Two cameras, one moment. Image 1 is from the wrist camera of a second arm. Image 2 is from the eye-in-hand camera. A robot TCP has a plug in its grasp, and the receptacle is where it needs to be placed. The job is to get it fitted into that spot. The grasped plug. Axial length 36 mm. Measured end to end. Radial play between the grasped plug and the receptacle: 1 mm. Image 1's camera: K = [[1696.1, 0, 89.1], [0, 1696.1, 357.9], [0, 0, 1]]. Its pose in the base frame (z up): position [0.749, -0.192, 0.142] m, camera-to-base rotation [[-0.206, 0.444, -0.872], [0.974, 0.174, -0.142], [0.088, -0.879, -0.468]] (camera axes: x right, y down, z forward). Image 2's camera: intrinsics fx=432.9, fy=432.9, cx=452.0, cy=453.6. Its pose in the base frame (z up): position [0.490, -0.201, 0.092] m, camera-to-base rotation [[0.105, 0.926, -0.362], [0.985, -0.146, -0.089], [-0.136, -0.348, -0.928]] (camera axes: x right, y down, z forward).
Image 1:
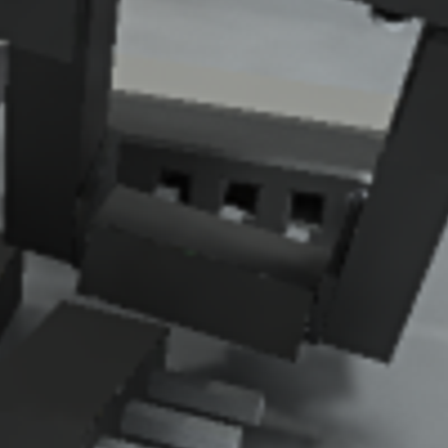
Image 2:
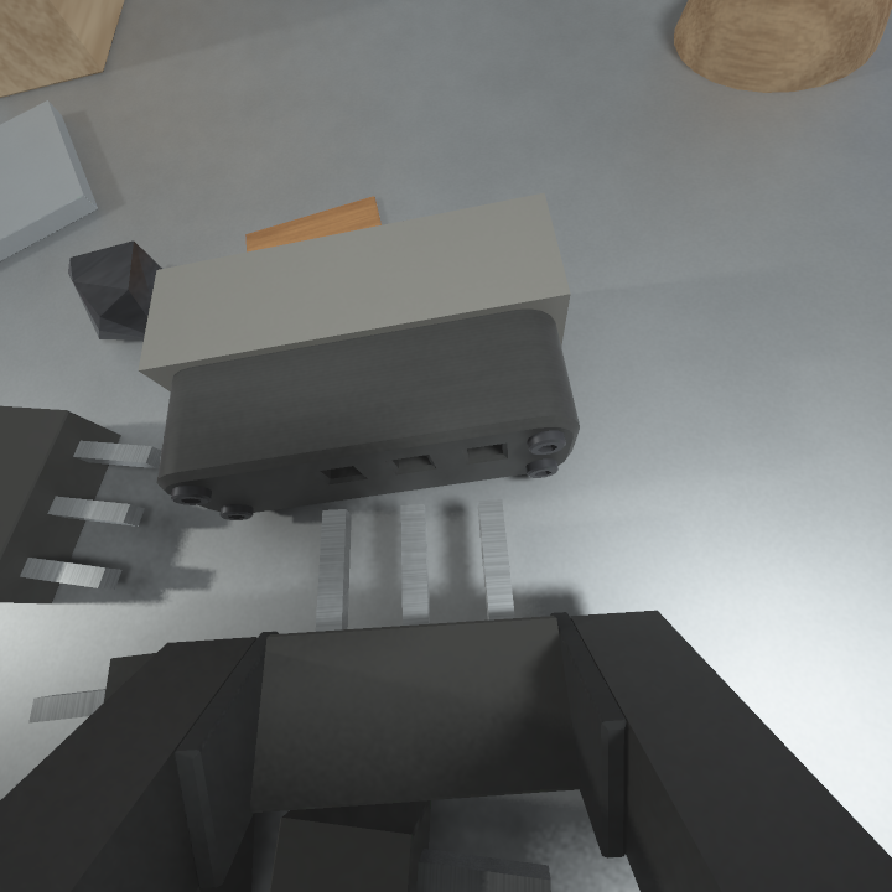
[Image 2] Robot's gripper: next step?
Tilt the plug's rear end 3 degrees right, pivoting on its leading end. Twist it 7 degrees counterclockwise, as seen from its rear end. Shift the plug 1.0 mm closer to the camera. Then push it straight in.
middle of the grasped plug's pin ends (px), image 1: (231, 217)
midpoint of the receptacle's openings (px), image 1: (239, 199)
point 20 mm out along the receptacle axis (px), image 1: (224, 242)
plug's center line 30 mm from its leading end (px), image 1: (200, 279)
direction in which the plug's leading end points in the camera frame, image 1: [0.24, -0.40, 0.88]
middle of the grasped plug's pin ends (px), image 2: (413, 508)
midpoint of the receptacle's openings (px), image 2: (411, 465)
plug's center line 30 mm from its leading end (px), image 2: (419, 730)
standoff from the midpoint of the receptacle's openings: 6.8 mm
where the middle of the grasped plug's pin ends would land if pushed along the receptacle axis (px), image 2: (410, 467)
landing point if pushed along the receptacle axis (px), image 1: (236, 203)
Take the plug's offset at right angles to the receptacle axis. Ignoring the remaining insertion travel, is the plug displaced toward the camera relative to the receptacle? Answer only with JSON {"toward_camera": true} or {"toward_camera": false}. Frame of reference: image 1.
{"toward_camera": false}
